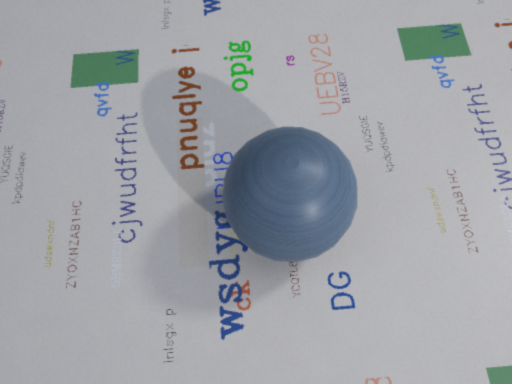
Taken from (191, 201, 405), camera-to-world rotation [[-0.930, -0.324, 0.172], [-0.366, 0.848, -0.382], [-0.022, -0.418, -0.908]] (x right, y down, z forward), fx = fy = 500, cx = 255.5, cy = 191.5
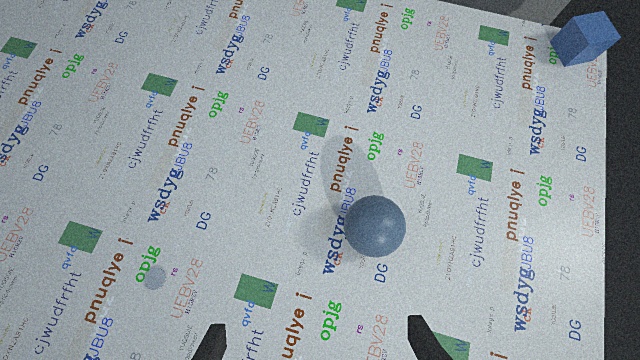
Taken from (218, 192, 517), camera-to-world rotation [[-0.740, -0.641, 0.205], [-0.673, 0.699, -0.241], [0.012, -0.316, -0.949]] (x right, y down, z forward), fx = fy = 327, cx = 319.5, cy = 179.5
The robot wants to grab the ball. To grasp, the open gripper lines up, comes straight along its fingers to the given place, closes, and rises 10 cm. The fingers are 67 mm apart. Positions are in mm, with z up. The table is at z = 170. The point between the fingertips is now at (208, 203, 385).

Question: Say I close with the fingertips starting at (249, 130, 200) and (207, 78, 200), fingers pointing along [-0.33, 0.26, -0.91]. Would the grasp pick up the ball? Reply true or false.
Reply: true
